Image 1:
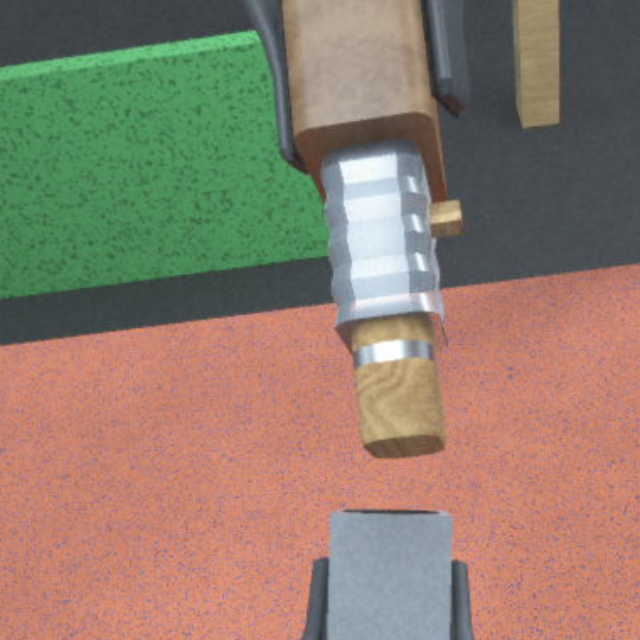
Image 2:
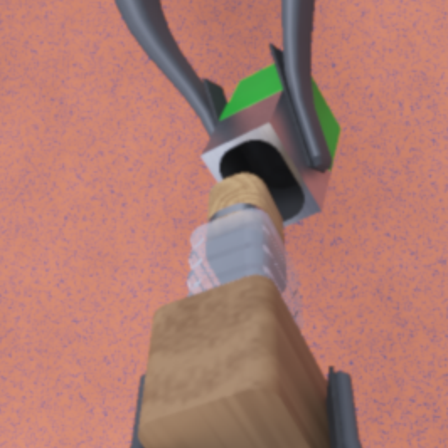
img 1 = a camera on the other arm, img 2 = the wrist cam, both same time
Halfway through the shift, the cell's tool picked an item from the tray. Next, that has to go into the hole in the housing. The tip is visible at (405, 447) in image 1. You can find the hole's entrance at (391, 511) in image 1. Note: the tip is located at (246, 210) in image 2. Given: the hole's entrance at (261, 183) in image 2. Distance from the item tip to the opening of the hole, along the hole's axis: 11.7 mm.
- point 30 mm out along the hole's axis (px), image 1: (395, 346)
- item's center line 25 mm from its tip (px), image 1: (392, 316)
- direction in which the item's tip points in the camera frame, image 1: [0.10, 0.98, -0.16]
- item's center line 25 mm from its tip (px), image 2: (246, 272)
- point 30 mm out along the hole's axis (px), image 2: (239, 244)
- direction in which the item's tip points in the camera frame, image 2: [-0.03, -0.62, 0.78]
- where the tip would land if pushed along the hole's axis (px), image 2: (254, 188)
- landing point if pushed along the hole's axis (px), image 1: (404, 511)
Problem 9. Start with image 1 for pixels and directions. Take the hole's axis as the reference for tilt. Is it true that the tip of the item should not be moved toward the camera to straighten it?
Yes
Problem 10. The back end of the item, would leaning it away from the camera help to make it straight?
No
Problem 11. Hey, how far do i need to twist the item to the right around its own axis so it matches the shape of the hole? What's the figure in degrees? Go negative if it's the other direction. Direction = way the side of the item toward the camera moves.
8
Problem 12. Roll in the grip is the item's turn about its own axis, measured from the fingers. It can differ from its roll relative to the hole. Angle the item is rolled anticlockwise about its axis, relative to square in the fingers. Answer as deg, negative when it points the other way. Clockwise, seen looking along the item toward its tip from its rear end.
24
